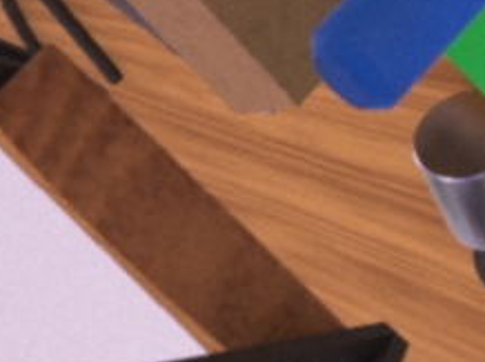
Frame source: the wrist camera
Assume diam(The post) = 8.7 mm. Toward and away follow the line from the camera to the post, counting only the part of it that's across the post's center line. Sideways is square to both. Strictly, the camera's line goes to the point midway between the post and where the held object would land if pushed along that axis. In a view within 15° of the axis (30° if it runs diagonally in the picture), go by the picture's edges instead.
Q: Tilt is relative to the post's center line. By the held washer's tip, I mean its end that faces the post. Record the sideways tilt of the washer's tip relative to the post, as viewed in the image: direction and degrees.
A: Right, 2°
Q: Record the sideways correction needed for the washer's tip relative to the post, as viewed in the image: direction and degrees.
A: Left, 2°
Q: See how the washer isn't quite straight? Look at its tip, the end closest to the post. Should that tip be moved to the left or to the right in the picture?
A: Left
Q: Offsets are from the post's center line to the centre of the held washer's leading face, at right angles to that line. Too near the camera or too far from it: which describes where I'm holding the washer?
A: Too far from it.
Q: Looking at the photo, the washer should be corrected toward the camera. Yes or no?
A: Yes
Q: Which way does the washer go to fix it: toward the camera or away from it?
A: Toward the camera, 5 mm.
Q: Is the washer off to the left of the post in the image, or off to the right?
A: It's off to the left.
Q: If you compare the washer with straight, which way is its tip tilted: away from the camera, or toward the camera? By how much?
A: Toward the camera, 11 degrees
